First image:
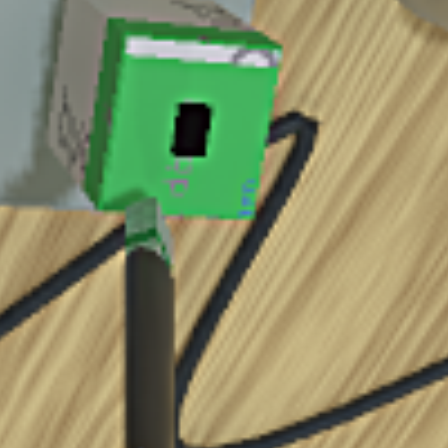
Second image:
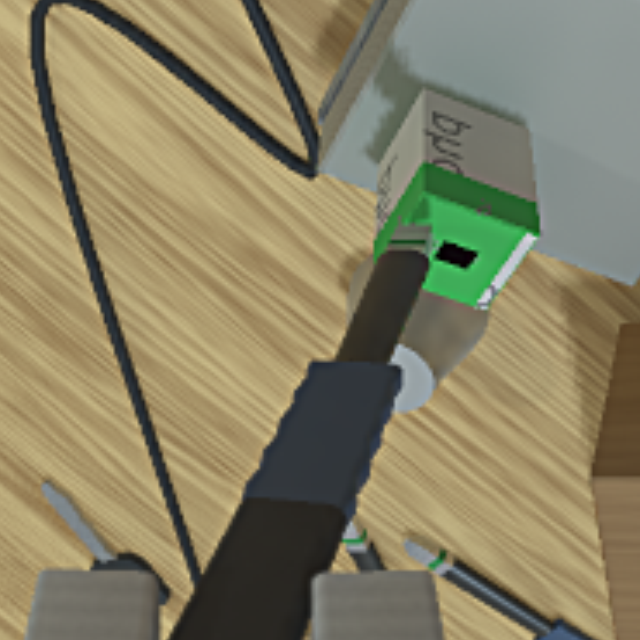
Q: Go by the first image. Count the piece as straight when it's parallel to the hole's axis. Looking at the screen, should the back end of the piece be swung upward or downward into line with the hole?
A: upward

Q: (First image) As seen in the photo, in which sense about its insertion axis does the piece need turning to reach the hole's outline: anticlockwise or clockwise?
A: clockwise

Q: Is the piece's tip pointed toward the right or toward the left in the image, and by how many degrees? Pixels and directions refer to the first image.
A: Toward the right, 15.4°

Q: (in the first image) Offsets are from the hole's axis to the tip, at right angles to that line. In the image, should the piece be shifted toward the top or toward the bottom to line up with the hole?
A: Toward the top

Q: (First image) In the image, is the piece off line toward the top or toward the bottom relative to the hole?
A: Toward the bottom

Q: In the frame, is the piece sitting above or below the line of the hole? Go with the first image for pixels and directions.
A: Below

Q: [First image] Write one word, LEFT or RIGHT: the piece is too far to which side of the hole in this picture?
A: LEFT
